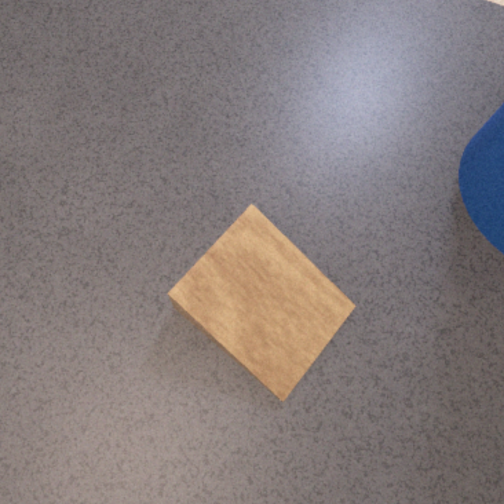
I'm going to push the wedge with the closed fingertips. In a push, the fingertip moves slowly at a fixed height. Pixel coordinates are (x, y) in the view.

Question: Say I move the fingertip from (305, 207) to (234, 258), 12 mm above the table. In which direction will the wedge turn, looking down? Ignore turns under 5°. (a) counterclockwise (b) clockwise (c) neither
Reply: a
